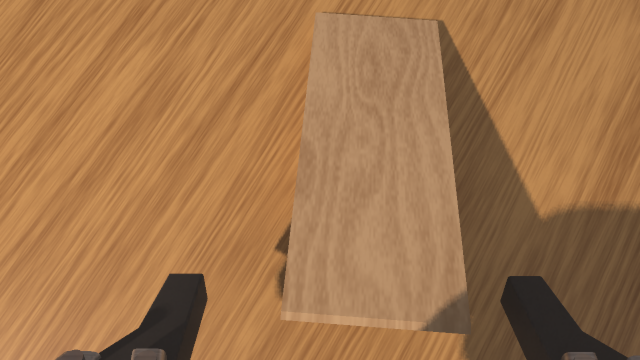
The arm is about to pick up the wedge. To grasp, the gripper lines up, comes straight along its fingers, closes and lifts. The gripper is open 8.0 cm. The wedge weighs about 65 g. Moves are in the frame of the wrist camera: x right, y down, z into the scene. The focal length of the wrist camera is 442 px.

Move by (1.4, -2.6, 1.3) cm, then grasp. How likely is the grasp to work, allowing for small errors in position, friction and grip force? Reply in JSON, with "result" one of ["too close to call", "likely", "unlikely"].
{"result": "likely"}

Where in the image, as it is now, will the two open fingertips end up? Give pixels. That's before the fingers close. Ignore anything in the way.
(263, 190) and (531, 192)
